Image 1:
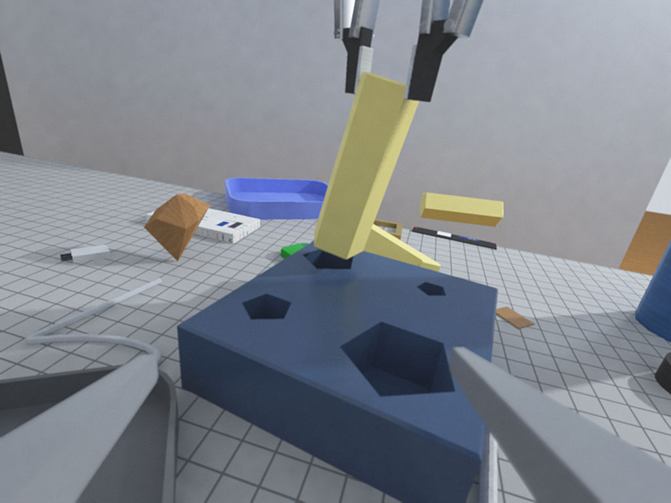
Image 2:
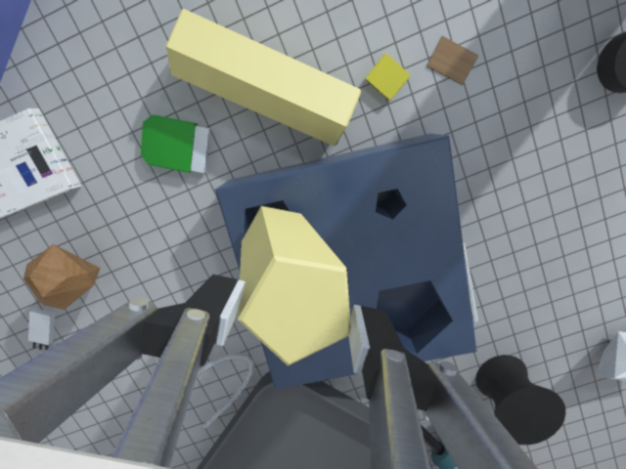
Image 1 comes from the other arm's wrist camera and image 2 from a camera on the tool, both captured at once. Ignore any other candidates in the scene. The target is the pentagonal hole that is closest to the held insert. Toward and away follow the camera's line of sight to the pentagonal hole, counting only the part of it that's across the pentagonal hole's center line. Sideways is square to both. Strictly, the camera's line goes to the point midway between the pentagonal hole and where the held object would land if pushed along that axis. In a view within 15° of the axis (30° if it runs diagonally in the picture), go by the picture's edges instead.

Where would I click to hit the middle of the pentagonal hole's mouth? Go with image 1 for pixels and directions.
(329, 258)

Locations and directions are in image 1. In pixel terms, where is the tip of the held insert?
(335, 245)

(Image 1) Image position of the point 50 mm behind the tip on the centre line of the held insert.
(357, 181)

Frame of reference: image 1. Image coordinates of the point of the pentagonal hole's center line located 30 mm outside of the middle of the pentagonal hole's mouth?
(334, 221)

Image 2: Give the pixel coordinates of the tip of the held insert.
(275, 236)

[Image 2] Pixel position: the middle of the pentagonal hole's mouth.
(270, 229)

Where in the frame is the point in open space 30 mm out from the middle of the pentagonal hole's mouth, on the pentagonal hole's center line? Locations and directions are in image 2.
(264, 244)

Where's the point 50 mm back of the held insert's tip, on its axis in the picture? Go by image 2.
(283, 258)

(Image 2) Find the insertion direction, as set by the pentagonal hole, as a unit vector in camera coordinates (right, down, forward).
[0.01, -0.28, 0.96]

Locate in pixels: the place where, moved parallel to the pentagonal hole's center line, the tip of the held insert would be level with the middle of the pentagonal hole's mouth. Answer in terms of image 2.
(277, 230)

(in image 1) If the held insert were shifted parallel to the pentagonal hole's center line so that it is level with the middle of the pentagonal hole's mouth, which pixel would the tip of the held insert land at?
(334, 261)

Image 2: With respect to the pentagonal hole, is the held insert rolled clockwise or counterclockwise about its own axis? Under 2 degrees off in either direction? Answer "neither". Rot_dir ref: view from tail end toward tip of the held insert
Clockwise

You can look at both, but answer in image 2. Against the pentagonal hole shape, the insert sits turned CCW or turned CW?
CW

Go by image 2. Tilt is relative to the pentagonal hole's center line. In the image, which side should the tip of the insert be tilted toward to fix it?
Right

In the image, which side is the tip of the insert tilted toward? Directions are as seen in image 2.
Left

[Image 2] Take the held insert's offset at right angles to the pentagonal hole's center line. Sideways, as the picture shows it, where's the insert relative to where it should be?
Too far right

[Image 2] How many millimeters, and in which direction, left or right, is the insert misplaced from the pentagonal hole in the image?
4.4 mm, right

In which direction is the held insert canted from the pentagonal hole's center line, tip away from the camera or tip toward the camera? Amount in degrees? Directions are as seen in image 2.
Away, 8 degrees

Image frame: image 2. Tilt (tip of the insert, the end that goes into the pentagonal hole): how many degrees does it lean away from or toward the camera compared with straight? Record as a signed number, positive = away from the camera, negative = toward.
8°

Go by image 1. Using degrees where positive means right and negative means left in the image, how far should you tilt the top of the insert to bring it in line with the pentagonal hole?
-11°

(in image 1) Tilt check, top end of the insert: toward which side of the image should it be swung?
Left

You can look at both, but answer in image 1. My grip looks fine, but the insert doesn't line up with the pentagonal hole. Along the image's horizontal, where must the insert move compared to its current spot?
To the left of it.
